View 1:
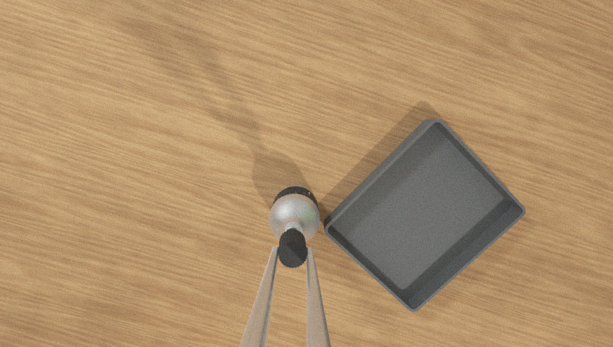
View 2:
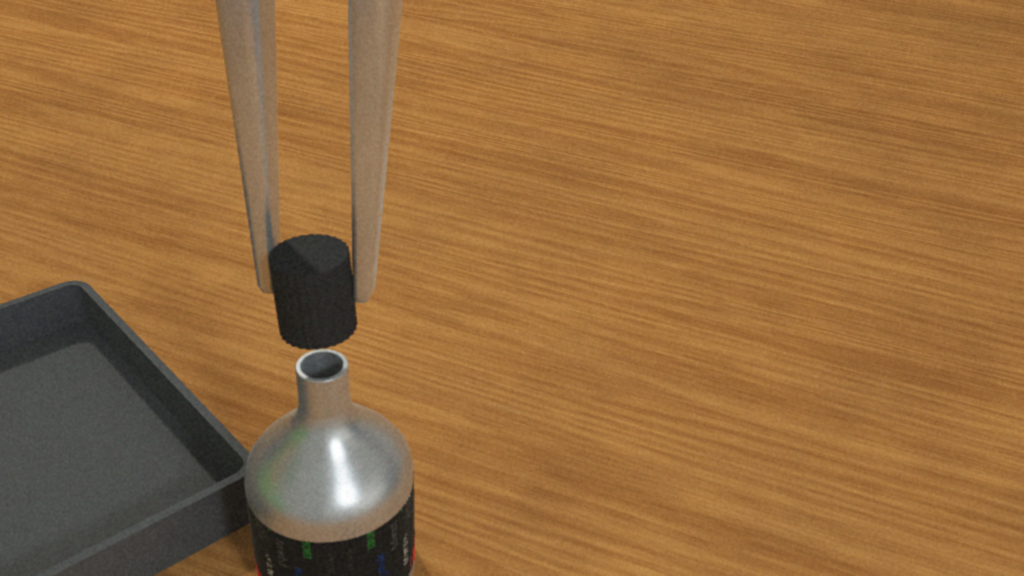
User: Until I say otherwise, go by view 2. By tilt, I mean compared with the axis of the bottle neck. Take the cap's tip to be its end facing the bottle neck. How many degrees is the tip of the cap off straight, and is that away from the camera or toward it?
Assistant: 2°, toward the camera
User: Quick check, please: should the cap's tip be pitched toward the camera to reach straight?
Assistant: No
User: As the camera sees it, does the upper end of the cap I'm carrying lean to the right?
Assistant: No
